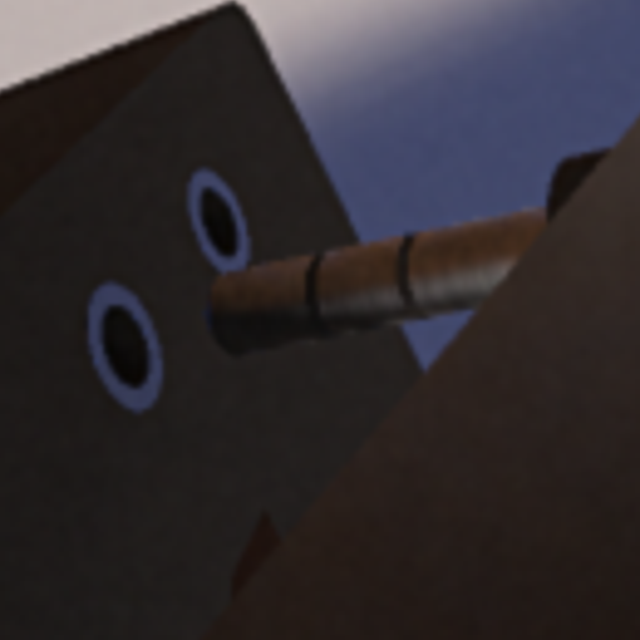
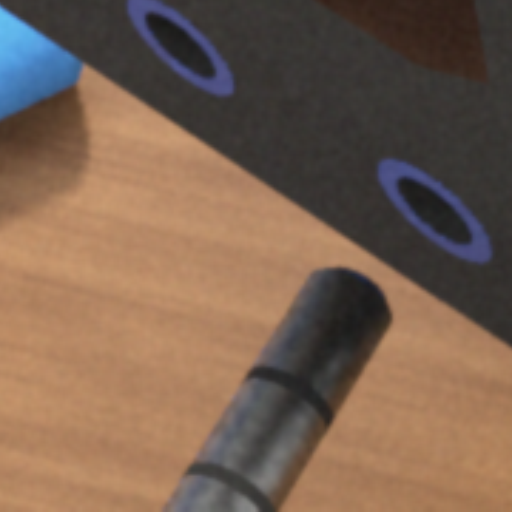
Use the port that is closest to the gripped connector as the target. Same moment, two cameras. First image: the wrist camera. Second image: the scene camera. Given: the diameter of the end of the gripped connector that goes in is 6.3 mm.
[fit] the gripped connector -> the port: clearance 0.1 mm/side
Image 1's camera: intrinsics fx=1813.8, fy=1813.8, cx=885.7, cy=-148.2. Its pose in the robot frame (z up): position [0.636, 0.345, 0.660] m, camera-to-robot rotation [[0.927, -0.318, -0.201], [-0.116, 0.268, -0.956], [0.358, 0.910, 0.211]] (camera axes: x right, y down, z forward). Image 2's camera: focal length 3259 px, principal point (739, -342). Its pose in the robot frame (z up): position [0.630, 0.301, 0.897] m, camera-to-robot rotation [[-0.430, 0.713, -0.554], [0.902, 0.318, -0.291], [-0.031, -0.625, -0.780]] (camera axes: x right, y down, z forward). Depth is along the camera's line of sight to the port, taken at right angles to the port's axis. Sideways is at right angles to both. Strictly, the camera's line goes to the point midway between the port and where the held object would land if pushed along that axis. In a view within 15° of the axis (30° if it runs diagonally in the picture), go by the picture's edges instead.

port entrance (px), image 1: (125, 346)
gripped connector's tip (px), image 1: (223, 315)
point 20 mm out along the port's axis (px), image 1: (369, 253)
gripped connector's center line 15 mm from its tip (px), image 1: (400, 280)
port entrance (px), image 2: (434, 210)
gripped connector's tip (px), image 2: (357, 288)
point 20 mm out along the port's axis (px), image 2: (239, 436)
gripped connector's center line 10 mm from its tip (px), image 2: (282, 410)
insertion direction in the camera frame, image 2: [0.58, -0.64, 0.49]
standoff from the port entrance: 7.7 mm
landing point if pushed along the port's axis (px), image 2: (430, 204)
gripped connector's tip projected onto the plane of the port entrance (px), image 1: (130, 351)
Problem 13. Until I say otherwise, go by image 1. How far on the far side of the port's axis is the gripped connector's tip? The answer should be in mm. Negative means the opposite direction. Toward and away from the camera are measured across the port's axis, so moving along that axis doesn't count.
+0.5
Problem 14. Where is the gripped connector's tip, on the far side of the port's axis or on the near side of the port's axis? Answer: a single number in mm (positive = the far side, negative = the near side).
+0.5
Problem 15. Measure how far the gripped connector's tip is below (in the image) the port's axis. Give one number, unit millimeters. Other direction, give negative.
+0.5
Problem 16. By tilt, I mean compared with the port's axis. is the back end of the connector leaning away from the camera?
no
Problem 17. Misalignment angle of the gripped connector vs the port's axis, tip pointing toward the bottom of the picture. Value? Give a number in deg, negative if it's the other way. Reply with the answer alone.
-8.5
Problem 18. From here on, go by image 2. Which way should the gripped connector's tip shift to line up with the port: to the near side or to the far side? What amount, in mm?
far side, 0.4 mm
